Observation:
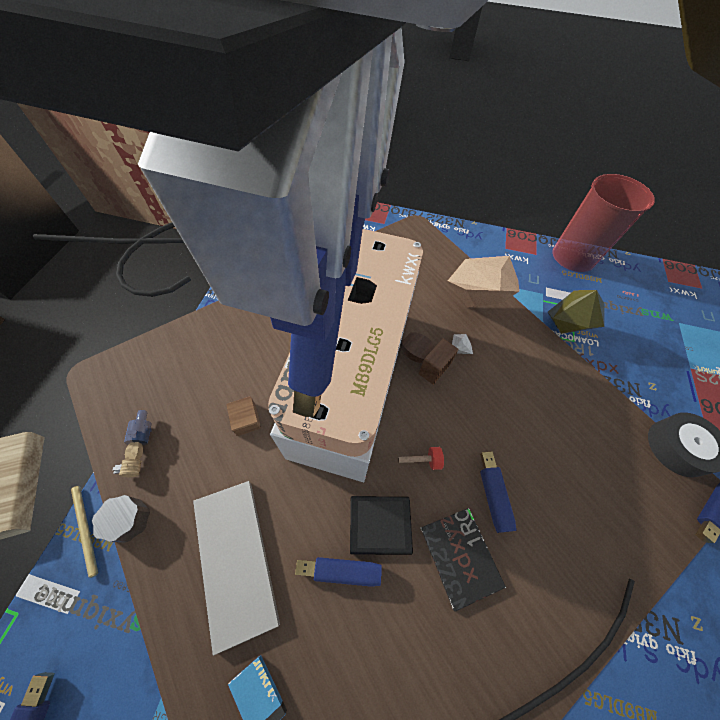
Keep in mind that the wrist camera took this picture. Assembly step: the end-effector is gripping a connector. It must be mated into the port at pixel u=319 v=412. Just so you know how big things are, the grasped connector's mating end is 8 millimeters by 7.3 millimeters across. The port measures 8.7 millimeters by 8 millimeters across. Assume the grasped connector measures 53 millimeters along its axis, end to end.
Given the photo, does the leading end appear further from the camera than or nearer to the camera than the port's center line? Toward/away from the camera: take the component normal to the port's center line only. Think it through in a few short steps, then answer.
Leading end at x=307, y=409, port at x=319, y=412
Gap along the axis ≈ 57.3 mm
Pushed straight in, it lands at x=318, y=451
Its miss has a component of 38.3 px nearer to the camera
Scale that way ≈ 1.87 px/mm
Offset = 38.3 / 1.87 = 20.5 mm
Answer: Nearer

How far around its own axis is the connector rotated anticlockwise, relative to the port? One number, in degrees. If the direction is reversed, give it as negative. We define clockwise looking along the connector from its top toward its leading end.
-5

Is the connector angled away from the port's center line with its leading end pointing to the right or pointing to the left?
Left

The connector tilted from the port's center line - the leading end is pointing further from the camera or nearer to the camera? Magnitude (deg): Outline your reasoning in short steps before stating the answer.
Leading end at x=307, y=409
20 mm back along its center line: x=312, y=363
If it were straight, that would be at x=300, y=385
The difference has a component of 21.6 px further from the camera
At about 2.81 px/mm, that's 21.6 / 2.81 = 7.7 mm
Its top leans asin(7.7 / 20) = 23° that way, so its leading end points nearer to the camera
Answer: Nearer, 23°

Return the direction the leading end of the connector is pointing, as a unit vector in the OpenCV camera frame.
[-0.17, 0.82, 0.55]

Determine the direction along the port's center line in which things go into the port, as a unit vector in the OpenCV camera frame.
[-0.04, 0.50, 0.87]

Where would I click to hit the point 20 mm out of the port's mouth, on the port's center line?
x=317, y=396
